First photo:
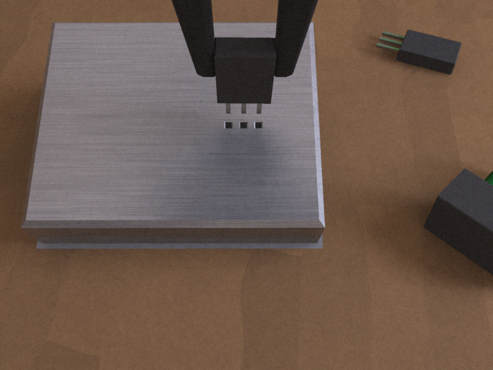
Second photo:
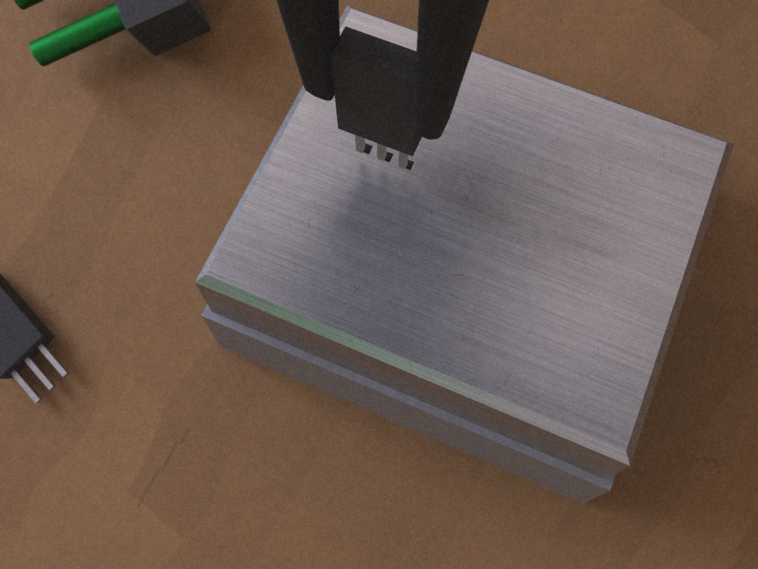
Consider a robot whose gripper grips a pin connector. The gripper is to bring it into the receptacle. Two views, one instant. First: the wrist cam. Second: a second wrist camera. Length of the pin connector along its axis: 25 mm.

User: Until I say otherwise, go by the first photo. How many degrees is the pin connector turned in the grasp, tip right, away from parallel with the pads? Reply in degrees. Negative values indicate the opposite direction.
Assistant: -1
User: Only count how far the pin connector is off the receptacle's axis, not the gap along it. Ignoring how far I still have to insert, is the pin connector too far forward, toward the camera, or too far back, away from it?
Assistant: It's too far back.
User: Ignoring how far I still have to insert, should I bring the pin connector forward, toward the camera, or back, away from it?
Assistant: I should bring it forward.
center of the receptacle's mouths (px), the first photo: (243, 124)
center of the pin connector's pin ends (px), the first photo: (243, 111)
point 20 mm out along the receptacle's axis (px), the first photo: (243, 78)
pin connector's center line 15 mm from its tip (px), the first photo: (244, 76)
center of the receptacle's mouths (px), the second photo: (387, 155)
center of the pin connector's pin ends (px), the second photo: (381, 157)
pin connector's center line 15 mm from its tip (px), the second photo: (381, 100)
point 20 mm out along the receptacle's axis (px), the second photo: (388, 79)
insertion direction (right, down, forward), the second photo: [0.00, 0.35, 0.94]
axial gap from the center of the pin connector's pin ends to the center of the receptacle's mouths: 2.7 mm
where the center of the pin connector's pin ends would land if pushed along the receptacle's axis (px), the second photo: (381, 165)
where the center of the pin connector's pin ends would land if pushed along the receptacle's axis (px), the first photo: (243, 117)
